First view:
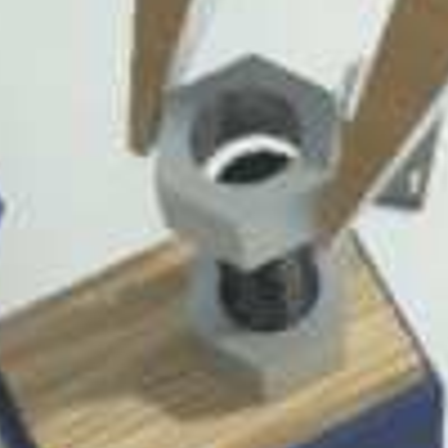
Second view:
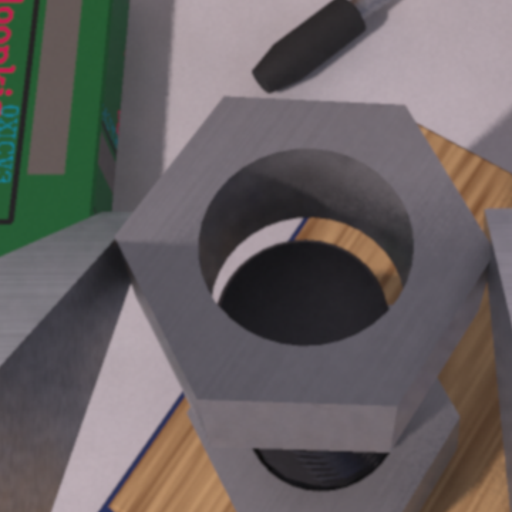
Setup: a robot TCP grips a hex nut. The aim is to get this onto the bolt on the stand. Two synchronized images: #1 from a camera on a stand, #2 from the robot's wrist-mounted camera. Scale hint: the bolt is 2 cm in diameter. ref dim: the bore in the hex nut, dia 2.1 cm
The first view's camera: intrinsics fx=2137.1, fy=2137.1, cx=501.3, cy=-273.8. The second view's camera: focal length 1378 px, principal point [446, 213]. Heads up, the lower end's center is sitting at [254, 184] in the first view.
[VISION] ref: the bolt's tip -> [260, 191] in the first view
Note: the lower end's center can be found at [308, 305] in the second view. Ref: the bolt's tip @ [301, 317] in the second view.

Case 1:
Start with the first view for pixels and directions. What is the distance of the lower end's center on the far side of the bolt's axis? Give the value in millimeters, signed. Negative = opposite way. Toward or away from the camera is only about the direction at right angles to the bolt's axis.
0.3
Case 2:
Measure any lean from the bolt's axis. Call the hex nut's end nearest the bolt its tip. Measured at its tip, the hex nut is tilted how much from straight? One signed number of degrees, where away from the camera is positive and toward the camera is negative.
-2°
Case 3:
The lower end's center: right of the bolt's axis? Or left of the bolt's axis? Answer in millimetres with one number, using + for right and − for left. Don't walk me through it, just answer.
-1.1
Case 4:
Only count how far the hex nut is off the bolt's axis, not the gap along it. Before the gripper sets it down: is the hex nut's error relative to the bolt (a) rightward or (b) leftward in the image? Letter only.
b
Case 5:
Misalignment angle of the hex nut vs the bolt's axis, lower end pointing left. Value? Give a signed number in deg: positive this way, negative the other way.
-3
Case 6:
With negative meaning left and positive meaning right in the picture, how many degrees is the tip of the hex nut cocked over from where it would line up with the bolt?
3°
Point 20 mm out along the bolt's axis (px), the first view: [256, 137]
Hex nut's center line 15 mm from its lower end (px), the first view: [246, 141]
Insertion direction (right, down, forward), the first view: [-0.04, 0.66, 0.75]
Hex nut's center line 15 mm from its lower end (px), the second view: [307, 252]
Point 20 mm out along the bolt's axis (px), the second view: [284, 246]
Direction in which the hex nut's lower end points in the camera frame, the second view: [-0.08, 0.41, 0.91]
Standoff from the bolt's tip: 2.4 mm
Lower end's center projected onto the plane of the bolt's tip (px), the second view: [310, 313]
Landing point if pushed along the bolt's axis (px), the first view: [255, 190]
